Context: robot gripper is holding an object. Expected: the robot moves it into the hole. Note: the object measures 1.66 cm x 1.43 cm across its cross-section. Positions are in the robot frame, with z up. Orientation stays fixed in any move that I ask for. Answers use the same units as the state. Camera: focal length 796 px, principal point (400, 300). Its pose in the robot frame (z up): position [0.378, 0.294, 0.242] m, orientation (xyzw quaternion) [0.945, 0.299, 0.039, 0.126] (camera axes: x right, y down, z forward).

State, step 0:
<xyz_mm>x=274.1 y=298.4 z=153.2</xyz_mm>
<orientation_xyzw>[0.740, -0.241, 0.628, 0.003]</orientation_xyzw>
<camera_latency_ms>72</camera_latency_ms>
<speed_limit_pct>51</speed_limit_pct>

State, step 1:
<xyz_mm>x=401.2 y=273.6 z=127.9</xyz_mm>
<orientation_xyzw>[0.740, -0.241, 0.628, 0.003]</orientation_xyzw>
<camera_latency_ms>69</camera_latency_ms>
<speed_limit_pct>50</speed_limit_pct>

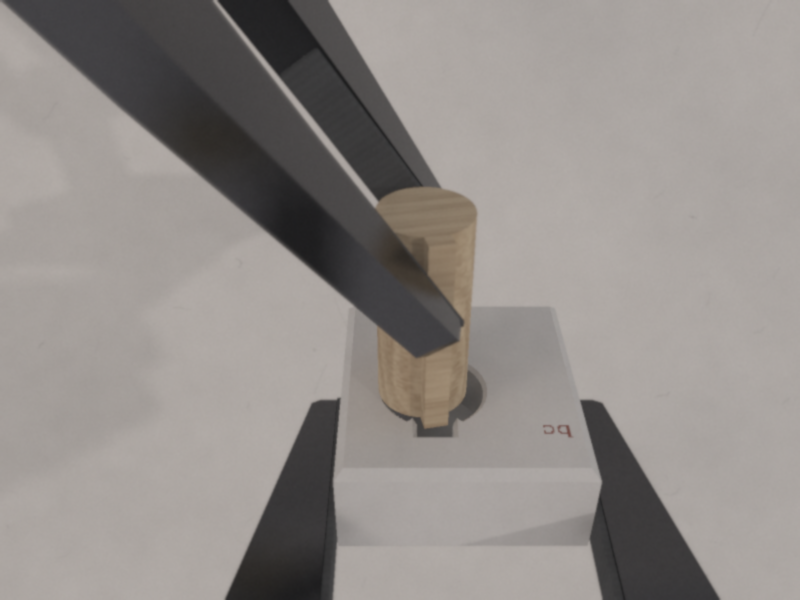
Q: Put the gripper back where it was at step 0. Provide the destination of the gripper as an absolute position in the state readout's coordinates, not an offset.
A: x=274.1 y=298.4 z=153.2

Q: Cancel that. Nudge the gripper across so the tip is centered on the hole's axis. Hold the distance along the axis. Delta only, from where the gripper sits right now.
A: x=1.5 y=1.0 z=0.1

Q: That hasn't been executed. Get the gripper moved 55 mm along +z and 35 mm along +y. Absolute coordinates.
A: x=401.2 y=308.6 z=182.9
